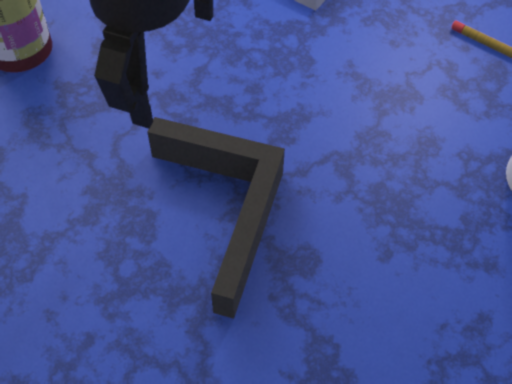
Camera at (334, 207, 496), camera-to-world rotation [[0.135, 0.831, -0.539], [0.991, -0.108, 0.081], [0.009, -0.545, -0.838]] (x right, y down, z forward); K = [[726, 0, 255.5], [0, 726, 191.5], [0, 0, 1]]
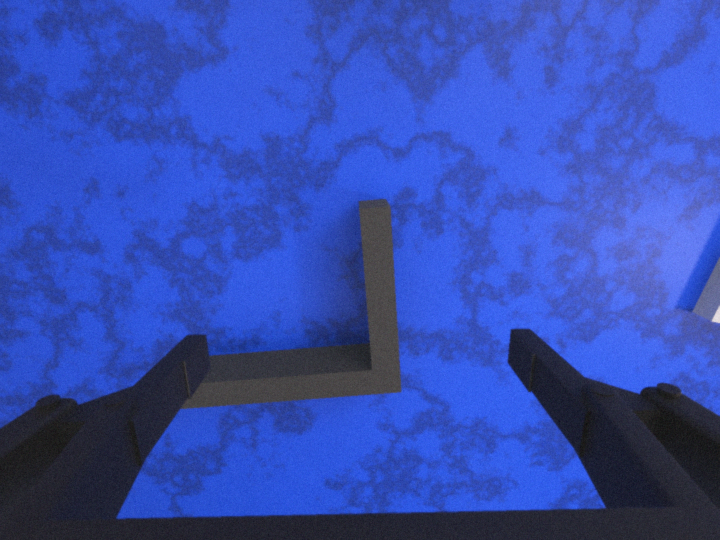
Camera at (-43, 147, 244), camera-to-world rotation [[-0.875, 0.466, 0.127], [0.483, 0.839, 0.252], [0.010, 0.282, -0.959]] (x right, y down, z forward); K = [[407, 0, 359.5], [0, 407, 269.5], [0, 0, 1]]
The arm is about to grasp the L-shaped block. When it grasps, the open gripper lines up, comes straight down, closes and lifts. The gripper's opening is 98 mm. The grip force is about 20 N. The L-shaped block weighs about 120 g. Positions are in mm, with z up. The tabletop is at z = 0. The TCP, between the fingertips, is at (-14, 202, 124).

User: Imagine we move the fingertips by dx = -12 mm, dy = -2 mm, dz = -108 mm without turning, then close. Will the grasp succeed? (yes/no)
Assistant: yes

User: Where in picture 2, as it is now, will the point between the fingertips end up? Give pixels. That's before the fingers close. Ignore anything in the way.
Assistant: (373, 248)

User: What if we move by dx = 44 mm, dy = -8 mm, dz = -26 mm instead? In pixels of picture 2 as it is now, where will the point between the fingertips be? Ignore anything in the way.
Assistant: (252, 351)

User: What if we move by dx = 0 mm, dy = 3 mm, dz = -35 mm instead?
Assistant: (361, 314)
